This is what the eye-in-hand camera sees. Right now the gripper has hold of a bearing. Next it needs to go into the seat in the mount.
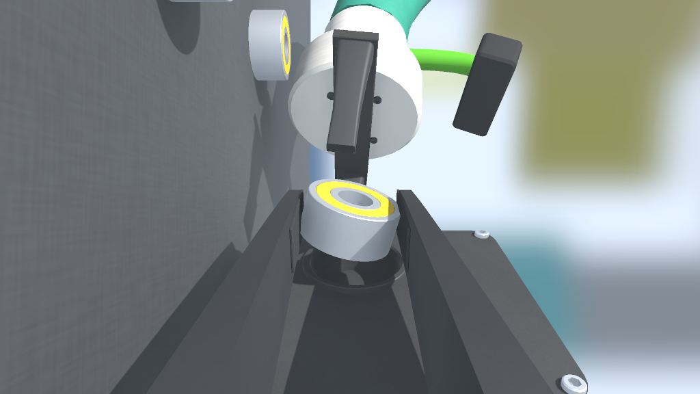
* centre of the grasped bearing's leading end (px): (344, 236)
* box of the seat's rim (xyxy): [309, 238, 400, 283]
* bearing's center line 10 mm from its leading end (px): (350, 215)
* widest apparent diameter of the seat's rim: 91 px
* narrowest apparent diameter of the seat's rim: 46 px
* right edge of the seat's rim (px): (400, 258)
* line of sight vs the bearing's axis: 64°
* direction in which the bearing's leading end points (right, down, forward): [-0.25, 0.90, 0.35]
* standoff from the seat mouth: 12.4 mm
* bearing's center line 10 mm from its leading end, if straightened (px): (344, 214)
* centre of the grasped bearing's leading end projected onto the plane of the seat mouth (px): (344, 262)
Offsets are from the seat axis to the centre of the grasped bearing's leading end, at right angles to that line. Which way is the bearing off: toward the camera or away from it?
Toward the camera, 2.8 mm.
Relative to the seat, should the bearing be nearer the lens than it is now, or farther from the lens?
Farther
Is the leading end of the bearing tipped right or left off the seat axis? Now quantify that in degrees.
15° left
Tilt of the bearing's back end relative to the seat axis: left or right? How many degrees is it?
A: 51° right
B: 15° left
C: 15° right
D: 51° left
C
